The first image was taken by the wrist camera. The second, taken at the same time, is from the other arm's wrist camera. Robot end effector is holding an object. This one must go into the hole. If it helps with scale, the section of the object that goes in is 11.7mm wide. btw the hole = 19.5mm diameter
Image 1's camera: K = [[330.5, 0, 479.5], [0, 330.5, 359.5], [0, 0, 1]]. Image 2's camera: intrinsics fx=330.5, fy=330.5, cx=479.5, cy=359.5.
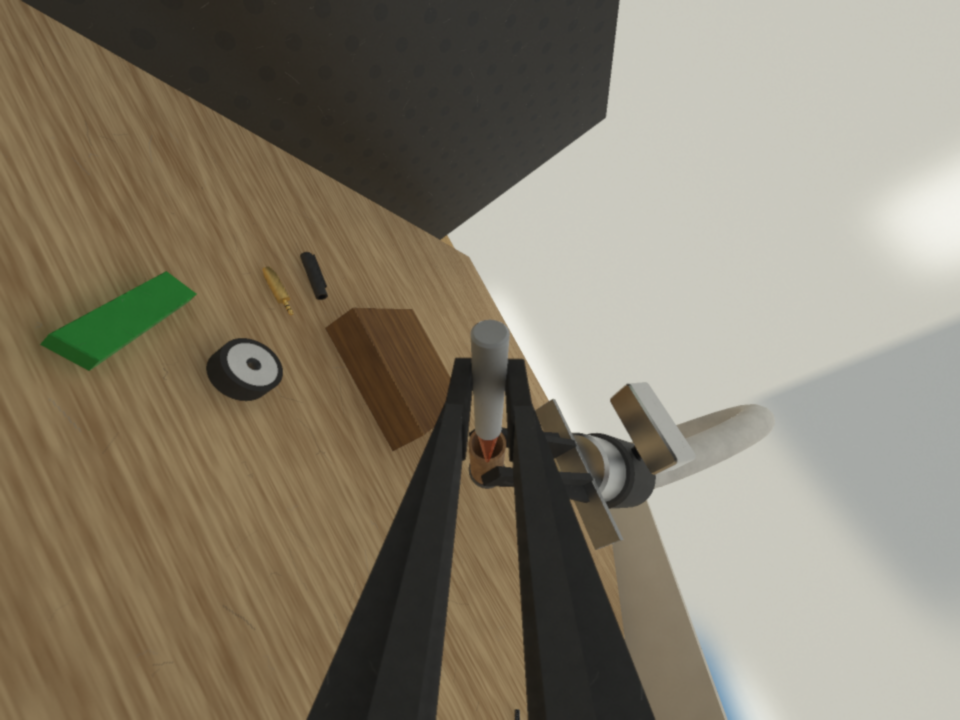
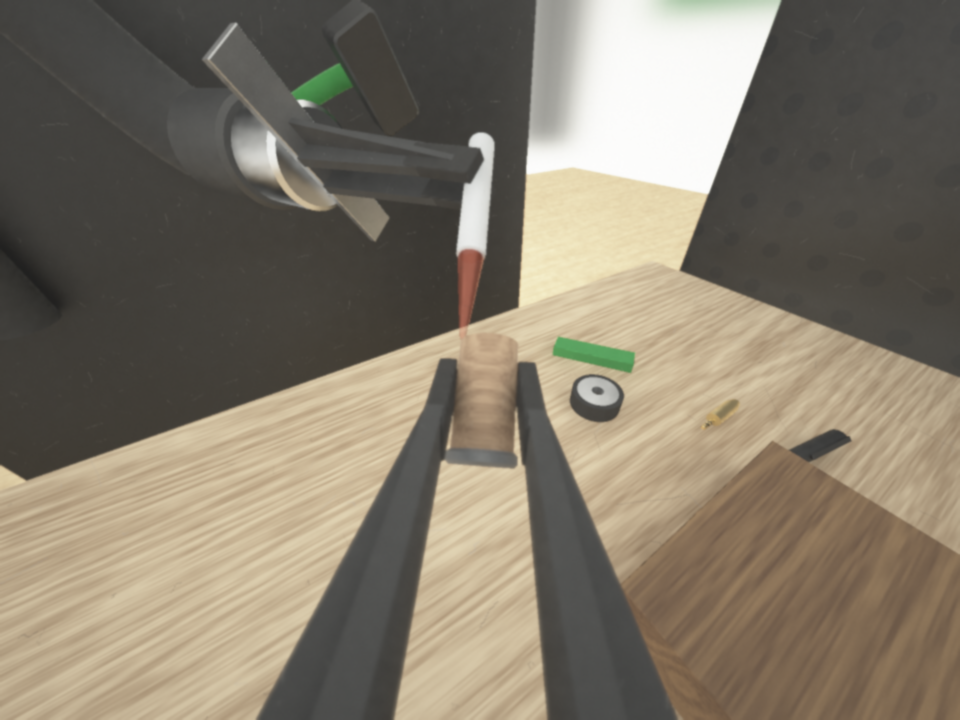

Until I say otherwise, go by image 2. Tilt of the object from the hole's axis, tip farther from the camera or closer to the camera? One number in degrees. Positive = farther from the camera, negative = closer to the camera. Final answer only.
0
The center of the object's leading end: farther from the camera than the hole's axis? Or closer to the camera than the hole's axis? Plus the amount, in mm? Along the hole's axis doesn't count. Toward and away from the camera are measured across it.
4 mm farther
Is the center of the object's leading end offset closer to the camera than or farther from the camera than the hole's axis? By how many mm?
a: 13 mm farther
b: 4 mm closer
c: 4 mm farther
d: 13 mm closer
c
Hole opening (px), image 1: (487, 443)
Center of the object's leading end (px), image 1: (487, 460)
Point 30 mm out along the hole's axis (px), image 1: (487, 420)
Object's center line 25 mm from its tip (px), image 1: (487, 441)
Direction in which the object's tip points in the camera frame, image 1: [0.01, 0.62, 0.78]
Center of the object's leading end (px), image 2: (462, 339)
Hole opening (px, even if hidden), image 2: (489, 344)
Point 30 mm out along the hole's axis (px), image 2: (493, 278)
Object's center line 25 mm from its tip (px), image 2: (467, 285)
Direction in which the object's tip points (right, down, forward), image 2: [-0.07, 0.95, -0.32]
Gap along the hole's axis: 3 mm
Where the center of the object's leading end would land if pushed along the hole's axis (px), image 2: (462, 345)
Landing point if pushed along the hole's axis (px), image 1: (487, 462)
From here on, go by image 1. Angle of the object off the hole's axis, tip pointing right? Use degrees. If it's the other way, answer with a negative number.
0
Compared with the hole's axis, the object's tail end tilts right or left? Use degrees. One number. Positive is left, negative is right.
0
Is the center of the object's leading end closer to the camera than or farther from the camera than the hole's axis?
Closer
